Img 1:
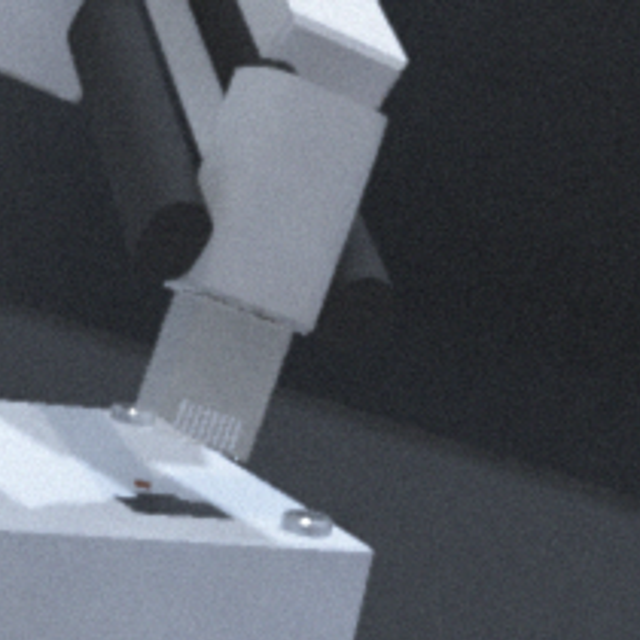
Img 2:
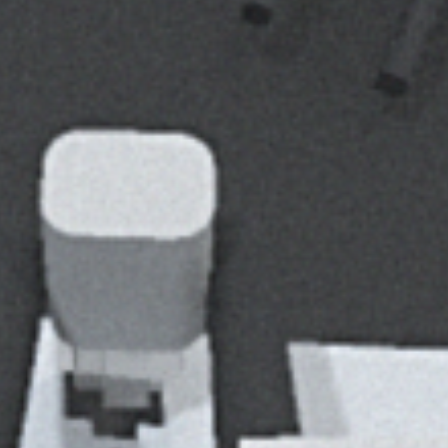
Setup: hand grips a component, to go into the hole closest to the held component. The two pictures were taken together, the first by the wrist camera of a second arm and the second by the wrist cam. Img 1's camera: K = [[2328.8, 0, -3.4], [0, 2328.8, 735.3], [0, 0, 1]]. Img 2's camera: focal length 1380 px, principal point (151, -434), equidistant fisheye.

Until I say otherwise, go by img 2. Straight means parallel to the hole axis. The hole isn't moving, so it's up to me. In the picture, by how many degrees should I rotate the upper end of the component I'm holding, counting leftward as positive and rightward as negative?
-10°
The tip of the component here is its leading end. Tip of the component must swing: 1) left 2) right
1
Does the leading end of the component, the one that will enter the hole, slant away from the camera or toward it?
away
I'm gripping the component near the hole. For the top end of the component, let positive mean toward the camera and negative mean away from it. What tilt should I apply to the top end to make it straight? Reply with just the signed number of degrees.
-12
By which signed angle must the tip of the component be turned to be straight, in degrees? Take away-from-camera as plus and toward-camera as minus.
-12°
